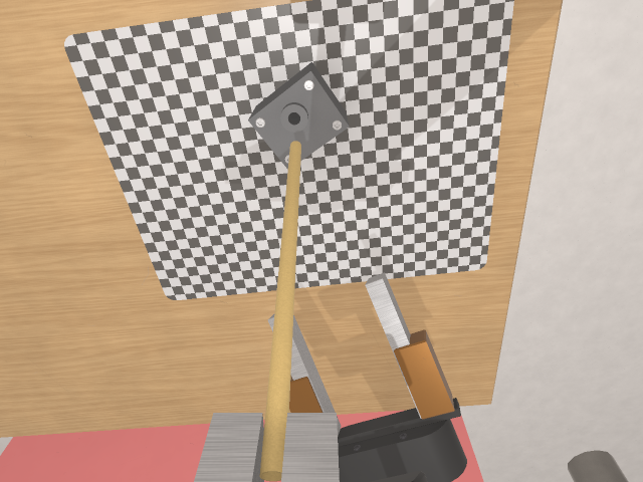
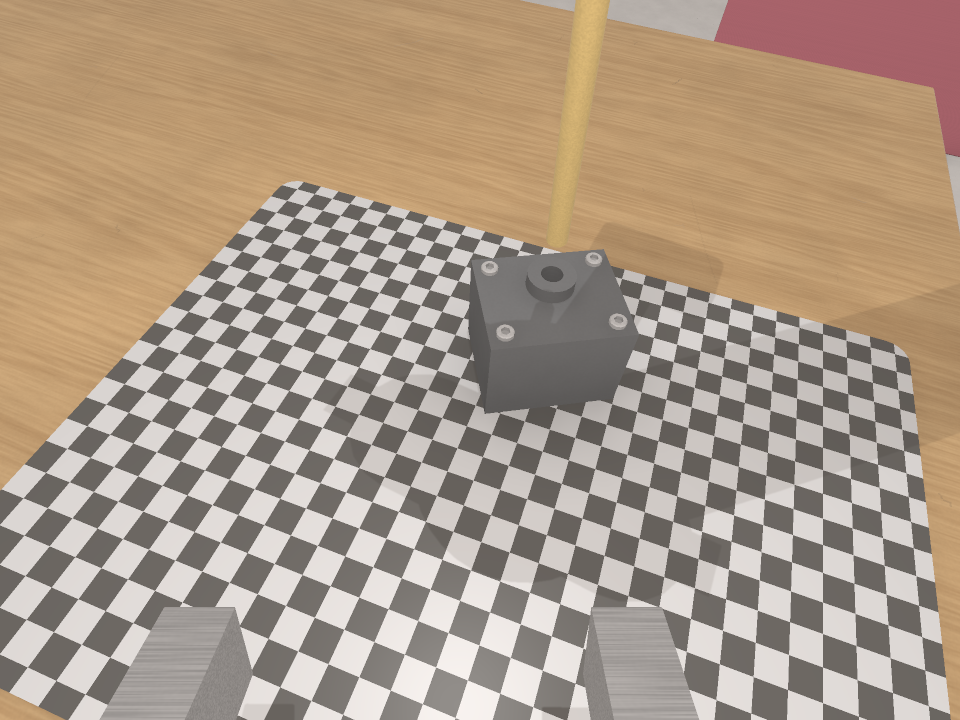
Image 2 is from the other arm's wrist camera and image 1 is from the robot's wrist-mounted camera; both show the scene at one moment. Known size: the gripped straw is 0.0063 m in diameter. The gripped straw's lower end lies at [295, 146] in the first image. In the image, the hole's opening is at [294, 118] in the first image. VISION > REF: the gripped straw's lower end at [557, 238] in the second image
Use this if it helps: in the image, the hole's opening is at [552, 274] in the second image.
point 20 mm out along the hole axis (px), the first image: [292, 128]
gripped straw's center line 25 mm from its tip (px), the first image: [294, 168]
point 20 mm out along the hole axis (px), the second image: [561, 226]
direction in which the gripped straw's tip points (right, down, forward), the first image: [-0.02, -0.65, 0.76]
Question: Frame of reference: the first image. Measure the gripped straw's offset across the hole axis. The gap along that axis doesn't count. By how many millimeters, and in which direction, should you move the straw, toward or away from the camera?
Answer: 8.7 mm toward the camera
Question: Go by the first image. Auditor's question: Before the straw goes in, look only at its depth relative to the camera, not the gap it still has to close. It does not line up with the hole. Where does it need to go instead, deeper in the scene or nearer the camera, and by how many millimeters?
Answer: Nearer the camera, 8.7 mm
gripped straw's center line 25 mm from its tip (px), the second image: [566, 173]
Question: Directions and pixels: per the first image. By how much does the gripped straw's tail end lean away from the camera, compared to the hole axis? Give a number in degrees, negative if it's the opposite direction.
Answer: 9
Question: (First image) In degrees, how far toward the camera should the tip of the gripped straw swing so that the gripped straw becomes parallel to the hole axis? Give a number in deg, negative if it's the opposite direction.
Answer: -9
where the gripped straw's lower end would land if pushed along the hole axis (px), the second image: [546, 293]
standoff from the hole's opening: 23.1 mm
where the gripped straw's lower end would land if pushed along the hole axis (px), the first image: [297, 133]
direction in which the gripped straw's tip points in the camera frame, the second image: [0.02, 0.47, 0.88]
